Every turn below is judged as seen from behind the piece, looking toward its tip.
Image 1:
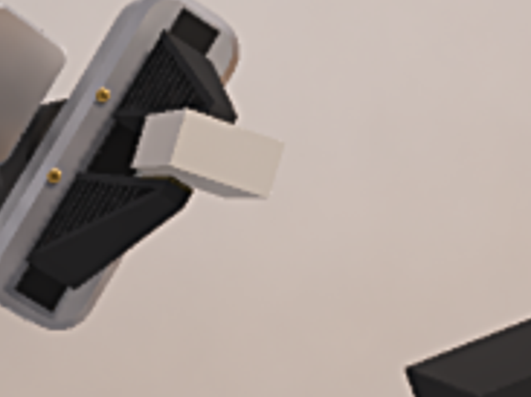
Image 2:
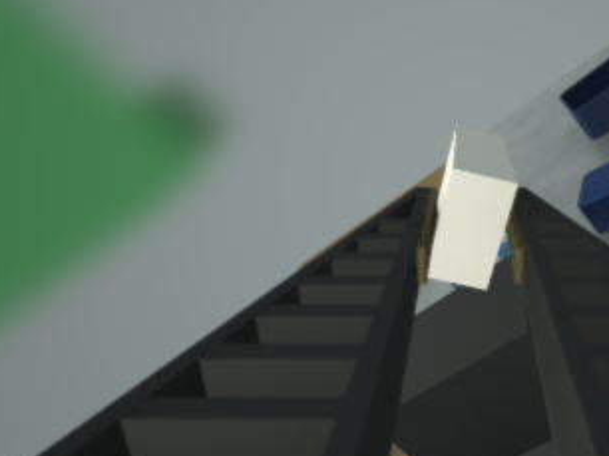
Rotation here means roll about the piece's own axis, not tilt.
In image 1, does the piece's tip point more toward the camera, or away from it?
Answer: Toward

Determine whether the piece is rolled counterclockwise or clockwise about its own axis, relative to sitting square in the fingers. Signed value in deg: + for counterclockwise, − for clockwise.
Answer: -14

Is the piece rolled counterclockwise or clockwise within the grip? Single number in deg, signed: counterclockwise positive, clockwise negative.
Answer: -14

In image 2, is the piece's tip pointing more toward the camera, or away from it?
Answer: Away
